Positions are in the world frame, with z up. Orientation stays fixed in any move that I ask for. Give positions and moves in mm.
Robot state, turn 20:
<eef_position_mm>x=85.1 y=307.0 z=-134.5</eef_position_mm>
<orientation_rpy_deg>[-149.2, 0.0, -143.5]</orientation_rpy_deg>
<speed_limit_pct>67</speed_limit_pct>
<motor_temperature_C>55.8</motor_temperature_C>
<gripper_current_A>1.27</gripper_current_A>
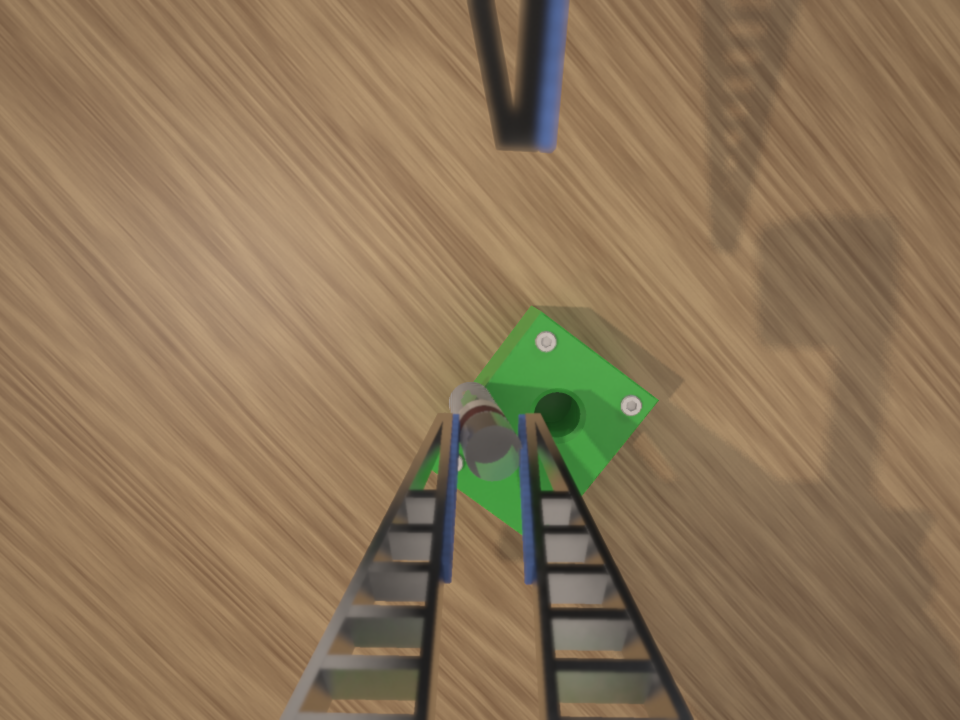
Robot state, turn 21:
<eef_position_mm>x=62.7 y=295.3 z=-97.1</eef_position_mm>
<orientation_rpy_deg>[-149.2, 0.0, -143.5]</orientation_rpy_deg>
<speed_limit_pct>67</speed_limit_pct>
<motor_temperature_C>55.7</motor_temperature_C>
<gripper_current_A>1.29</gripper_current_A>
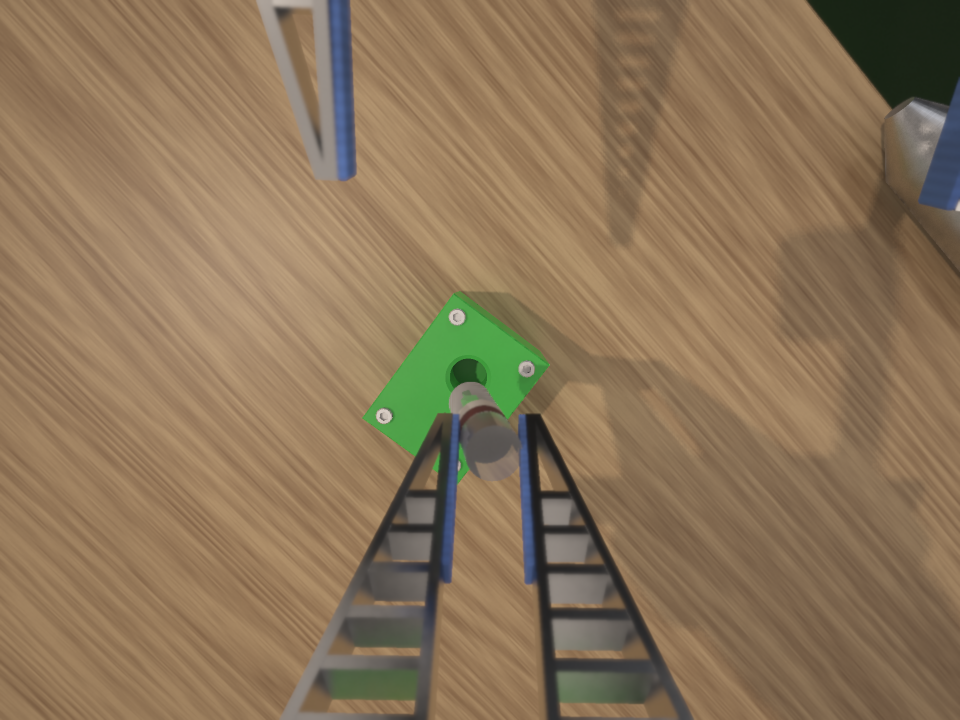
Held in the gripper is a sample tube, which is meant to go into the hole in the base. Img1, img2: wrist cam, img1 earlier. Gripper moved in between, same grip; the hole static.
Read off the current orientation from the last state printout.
[-149.2, 0.0, -143.5]

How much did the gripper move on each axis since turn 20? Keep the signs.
x=-22.4 y=-11.7 z=37.4

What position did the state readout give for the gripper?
x=62.7 y=295.3 z=-97.1

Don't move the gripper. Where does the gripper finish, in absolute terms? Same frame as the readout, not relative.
x=62.7 y=295.3 z=-97.1
